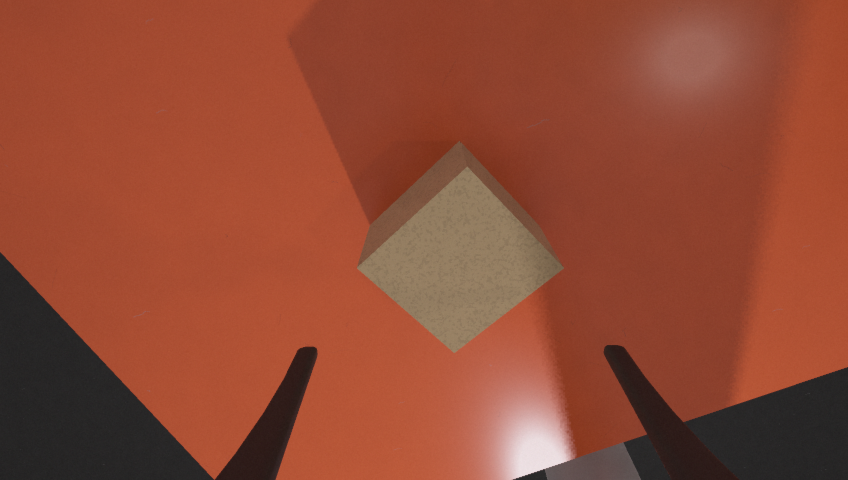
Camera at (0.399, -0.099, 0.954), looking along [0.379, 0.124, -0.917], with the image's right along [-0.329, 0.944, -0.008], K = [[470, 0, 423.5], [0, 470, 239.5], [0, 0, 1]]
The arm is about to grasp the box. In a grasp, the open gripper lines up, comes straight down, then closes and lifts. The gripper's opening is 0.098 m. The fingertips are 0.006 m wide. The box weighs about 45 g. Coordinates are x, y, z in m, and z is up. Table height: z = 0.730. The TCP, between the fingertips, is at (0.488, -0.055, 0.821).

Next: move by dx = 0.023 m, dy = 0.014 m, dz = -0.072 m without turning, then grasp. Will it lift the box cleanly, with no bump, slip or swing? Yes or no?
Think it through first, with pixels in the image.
Open fingertips: (364, 306) and (558, 304)
Their height above the table: 0.019 m
Way in: clear.
The fingers overlap it by 0.029 m from their tips.
They meet a corner or a slope.
That's too steep for friction to hold.
Answer: No

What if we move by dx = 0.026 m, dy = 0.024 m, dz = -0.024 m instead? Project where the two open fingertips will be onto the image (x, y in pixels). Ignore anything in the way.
(371, 381) and (606, 380)

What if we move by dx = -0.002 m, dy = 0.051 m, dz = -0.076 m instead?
(450, 283) and (646, 281)

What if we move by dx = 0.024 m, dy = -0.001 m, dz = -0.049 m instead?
(325, 325) and (539, 324)

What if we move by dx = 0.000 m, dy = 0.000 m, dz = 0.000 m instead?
(317, 352) and (603, 350)

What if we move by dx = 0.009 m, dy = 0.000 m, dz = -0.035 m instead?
(330, 317) and (564, 315)

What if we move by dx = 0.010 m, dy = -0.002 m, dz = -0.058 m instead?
(335, 290) and (547, 288)

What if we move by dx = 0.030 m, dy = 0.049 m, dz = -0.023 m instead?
(423, 405) and (655, 404)
